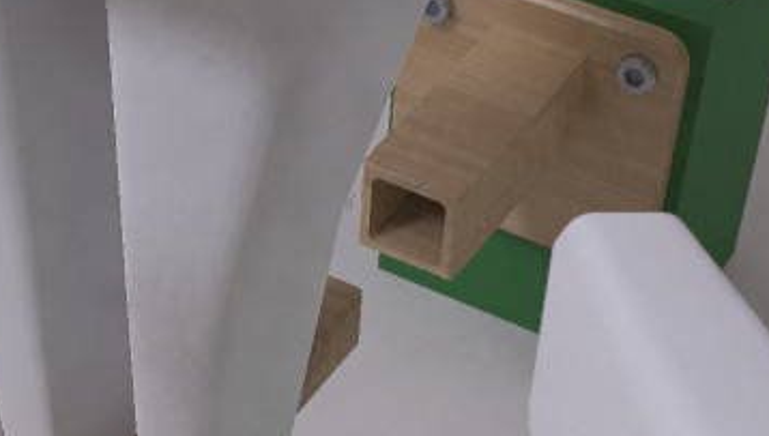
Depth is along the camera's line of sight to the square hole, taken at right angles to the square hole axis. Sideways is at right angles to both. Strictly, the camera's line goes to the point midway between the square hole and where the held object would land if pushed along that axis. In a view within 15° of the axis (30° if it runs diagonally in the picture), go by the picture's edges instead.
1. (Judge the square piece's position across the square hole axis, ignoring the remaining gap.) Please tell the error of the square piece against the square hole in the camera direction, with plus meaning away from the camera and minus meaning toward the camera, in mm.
-1.1 mm
